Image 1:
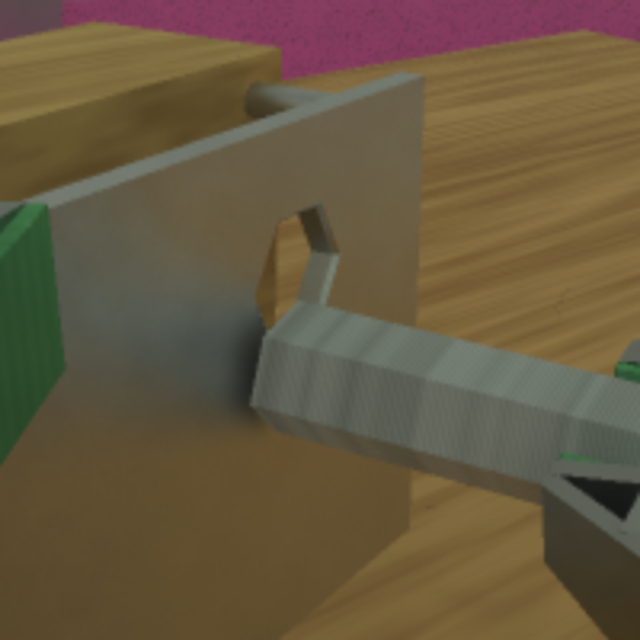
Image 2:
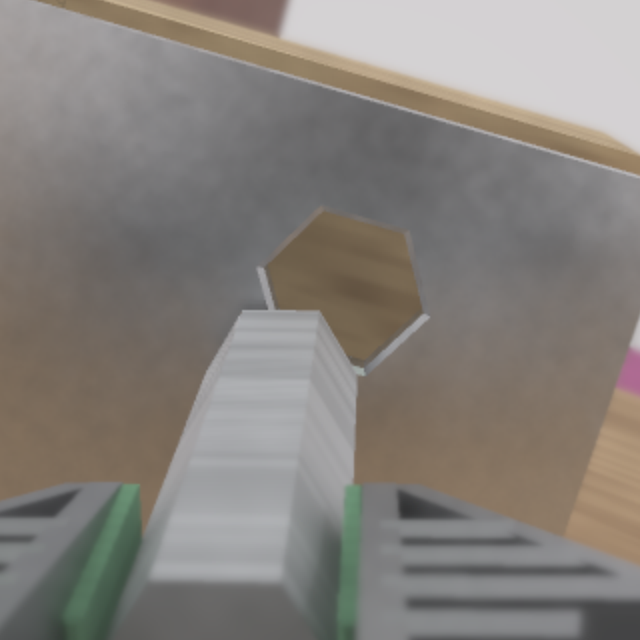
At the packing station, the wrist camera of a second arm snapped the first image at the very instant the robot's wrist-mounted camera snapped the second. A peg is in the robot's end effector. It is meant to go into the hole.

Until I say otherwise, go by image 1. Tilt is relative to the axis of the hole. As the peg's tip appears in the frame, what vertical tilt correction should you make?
Tip tilted down
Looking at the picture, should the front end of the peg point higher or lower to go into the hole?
lower
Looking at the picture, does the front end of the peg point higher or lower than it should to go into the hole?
higher
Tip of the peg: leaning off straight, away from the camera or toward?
Toward
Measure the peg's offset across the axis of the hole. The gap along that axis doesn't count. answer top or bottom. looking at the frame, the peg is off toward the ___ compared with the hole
bottom
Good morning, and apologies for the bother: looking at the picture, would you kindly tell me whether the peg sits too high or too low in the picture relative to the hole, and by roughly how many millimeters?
Too low, by 10.6 mm
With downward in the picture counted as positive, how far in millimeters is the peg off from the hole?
+10.6 mm
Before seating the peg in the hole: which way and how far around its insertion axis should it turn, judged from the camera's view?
clockwise 15°
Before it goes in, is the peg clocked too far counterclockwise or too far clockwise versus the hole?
counterclockwise
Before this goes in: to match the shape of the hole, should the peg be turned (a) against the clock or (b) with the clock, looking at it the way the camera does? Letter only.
b
